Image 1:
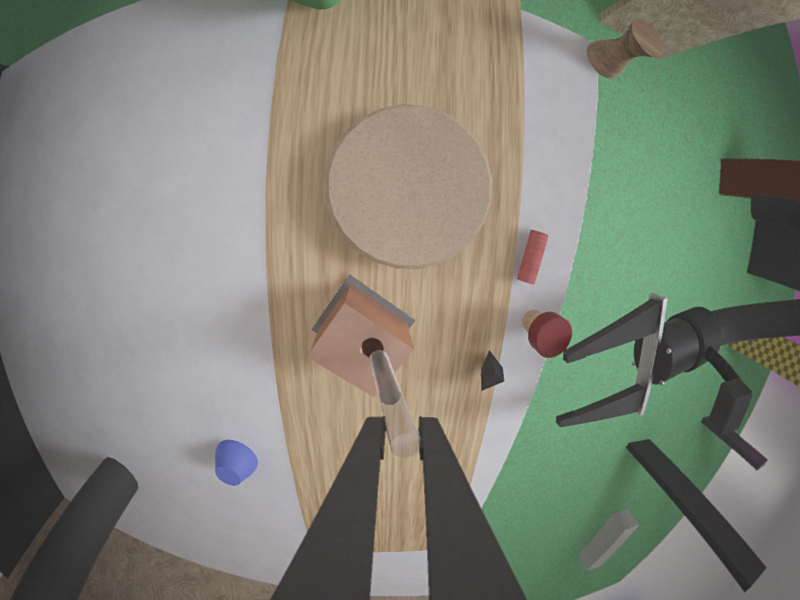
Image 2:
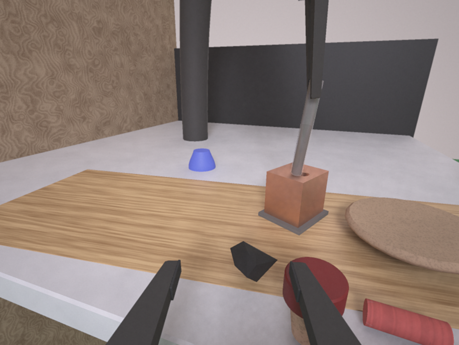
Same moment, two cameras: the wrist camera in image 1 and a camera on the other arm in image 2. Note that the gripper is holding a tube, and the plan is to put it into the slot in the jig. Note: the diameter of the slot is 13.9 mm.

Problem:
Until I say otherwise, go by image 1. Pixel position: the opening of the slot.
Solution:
(371, 348)
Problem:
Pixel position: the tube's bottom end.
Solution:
(378, 358)
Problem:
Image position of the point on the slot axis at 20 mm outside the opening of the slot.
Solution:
(371, 362)
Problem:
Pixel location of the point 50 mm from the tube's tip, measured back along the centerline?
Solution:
(389, 393)
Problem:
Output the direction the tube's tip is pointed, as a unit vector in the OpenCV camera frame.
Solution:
[-0.17, -0.19, 0.97]
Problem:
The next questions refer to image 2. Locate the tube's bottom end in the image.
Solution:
(296, 173)
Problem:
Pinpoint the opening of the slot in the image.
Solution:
(302, 173)
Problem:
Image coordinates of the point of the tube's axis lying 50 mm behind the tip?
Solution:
(306, 128)
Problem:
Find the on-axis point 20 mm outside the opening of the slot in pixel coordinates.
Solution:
(304, 155)
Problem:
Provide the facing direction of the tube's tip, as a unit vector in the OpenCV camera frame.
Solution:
[-0.09, 0.90, 0.42]
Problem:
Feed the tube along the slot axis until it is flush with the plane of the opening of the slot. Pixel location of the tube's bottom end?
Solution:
(295, 174)
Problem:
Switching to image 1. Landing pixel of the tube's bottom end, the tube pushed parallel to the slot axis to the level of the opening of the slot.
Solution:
(378, 357)
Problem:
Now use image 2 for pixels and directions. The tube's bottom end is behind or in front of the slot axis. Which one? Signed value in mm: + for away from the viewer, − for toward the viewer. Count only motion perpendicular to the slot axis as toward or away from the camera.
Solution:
-5.0
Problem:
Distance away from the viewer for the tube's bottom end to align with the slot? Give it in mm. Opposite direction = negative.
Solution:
5.0
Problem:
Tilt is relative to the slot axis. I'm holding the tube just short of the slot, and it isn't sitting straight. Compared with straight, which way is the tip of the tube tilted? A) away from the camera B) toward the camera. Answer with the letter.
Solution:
A
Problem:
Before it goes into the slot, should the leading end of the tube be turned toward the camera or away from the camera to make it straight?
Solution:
toward
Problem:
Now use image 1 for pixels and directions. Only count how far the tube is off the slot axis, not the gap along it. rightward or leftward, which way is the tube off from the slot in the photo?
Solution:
rightward
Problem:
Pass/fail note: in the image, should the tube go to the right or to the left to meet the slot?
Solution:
To the left
